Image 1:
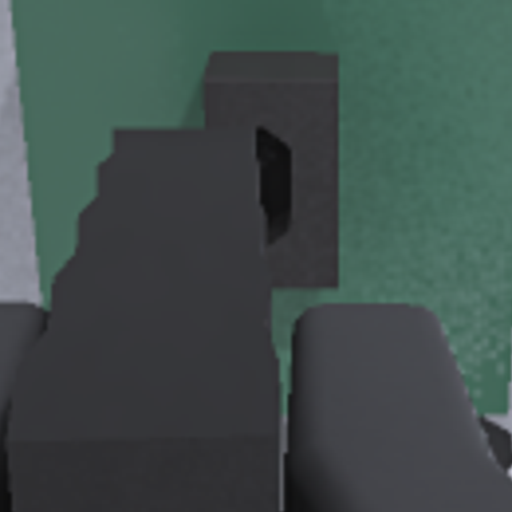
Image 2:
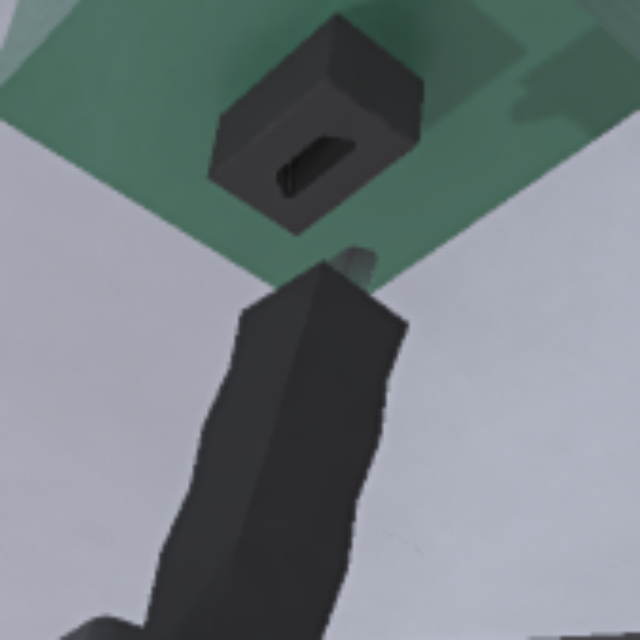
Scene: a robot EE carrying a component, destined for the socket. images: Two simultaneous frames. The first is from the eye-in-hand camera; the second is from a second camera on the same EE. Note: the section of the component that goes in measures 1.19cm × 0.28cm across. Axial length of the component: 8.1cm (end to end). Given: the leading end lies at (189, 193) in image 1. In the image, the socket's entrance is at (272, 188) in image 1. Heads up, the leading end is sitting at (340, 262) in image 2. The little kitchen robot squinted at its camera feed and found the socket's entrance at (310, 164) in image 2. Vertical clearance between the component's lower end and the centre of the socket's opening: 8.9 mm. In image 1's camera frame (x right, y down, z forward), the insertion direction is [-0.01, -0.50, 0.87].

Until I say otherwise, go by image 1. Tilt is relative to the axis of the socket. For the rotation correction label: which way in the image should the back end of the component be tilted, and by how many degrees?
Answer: Left, 3°

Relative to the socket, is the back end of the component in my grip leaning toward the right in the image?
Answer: Yes

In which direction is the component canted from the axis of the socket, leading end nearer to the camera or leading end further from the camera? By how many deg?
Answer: 7 deg further

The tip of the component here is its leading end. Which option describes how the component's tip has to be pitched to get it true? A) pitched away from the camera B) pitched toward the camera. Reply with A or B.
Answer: B

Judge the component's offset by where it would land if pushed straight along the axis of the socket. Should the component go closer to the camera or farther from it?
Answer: Farther

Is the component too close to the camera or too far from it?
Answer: Too close
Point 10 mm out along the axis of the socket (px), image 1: (268, 222)
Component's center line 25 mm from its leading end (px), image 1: (182, 261)
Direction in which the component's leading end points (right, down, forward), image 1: [-0.08, -0.40, 0.91]
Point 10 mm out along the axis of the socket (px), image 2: (301, 226)
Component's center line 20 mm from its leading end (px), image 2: (300, 398)
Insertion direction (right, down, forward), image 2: [0.02, -0.84, 0.55]
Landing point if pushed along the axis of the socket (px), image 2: (347, 208)
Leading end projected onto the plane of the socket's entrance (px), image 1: (197, 165)
